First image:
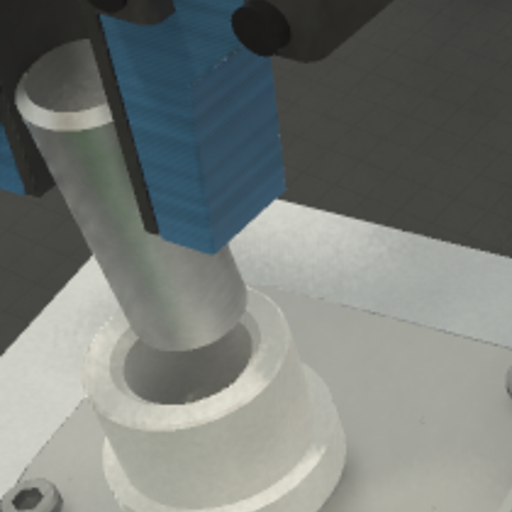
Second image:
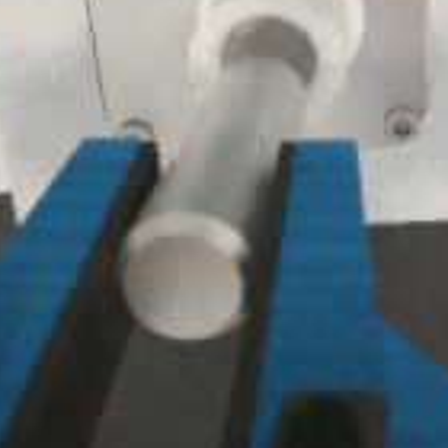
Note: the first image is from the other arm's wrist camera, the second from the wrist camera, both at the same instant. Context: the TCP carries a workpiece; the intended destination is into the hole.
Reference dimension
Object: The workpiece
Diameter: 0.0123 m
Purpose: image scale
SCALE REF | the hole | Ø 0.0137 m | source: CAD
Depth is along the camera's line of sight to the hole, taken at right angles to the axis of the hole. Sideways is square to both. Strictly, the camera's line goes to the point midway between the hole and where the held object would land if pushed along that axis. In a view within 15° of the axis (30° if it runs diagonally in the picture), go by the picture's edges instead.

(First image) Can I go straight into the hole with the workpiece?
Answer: No. Tilt the workpiece's back end 4 degrees away from the viewer, pivoting on its leading end. Shift the workpiece 2.1 mm to the left and 1.5 mm toward the viewer. Then slide it straight in.
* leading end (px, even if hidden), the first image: [192, 313]
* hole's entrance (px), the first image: [185, 350]
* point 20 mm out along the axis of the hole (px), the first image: [131, 220]
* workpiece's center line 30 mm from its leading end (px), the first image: [101, 118]
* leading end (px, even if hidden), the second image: [262, 95]
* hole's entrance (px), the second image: [267, 65]
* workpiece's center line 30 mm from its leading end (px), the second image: [201, 242]
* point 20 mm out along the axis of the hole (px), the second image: [239, 150]
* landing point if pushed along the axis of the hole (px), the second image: [266, 82]
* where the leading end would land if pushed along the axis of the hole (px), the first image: [201, 335]
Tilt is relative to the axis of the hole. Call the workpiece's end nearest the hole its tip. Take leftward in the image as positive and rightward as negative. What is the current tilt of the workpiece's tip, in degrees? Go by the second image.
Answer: -3°
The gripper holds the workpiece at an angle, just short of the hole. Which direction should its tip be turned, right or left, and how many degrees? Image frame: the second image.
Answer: Left, 3 degrees
